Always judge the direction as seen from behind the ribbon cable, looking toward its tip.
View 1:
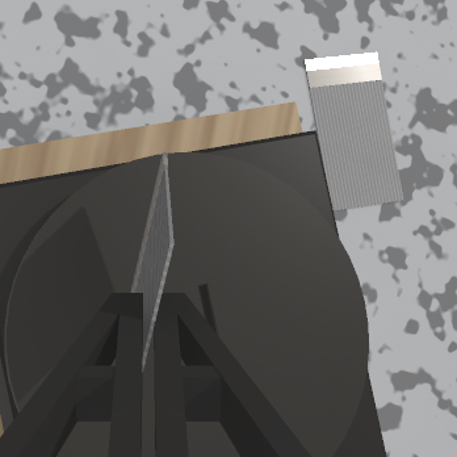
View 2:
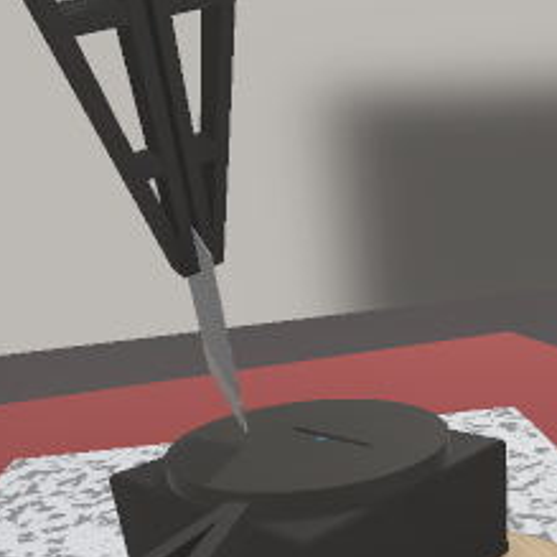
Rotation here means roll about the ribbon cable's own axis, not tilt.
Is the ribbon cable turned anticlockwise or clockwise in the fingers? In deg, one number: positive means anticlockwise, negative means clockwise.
-12.5
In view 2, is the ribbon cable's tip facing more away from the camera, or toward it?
Away
